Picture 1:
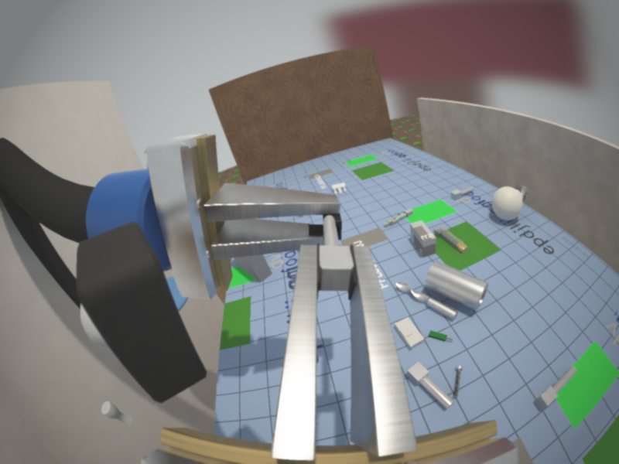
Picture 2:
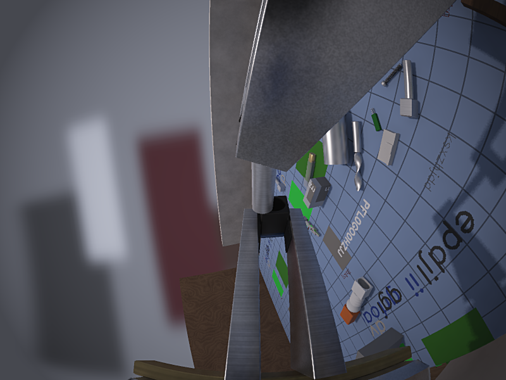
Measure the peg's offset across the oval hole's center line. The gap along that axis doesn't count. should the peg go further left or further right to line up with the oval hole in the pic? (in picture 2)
further right

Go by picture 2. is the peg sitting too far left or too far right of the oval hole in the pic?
too far left

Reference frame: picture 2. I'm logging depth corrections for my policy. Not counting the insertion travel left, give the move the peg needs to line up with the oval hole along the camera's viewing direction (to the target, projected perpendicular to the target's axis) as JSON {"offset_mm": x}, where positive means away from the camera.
{"offset_mm": 3.3}

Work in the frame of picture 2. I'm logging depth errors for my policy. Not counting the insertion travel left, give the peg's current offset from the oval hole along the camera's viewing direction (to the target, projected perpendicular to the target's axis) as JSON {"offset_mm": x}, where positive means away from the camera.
{"offset_mm": -3.3}
